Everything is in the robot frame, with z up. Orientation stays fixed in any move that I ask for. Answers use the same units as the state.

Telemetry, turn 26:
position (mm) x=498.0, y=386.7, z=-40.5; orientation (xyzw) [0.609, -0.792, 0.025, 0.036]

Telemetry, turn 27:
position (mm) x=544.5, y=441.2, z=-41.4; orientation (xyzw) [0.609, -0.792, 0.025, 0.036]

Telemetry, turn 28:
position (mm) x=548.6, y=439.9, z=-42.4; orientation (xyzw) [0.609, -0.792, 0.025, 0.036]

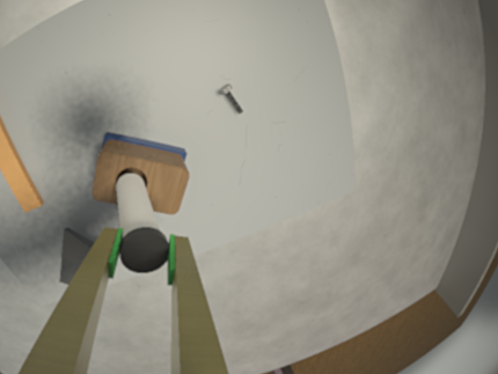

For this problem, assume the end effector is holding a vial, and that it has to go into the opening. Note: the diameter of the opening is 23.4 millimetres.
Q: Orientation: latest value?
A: [0.609, -0.792, 0.025, 0.036]
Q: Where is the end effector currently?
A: x=548.6, y=439.9, z=-42.4
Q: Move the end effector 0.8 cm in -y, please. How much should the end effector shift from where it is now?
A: x=0.0, y=-8.0, z=0.0
